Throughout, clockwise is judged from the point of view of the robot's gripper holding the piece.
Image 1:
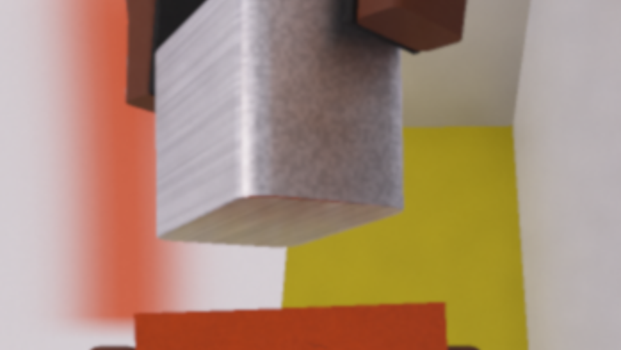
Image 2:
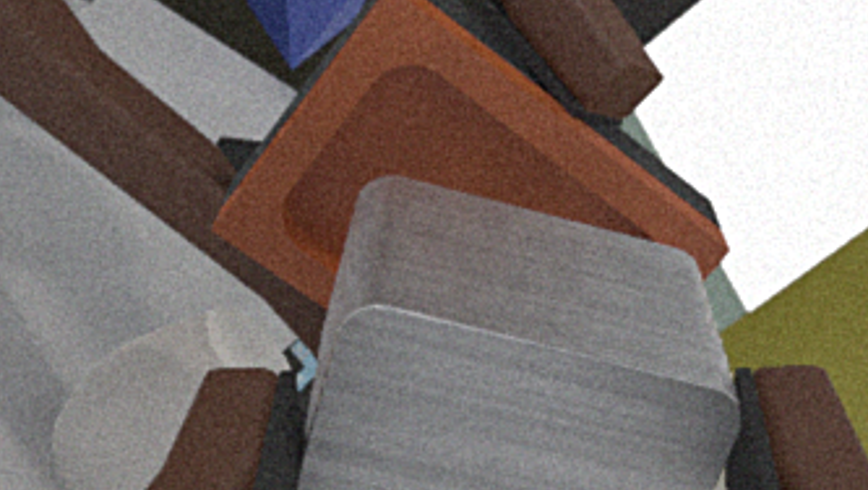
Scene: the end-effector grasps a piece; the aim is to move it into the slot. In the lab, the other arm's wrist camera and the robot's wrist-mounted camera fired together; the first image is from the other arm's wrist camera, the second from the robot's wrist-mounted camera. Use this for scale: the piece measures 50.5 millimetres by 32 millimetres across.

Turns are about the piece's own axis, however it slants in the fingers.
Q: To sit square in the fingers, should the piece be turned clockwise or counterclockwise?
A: counterclockwise
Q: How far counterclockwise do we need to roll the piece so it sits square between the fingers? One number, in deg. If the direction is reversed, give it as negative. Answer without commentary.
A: 16.8
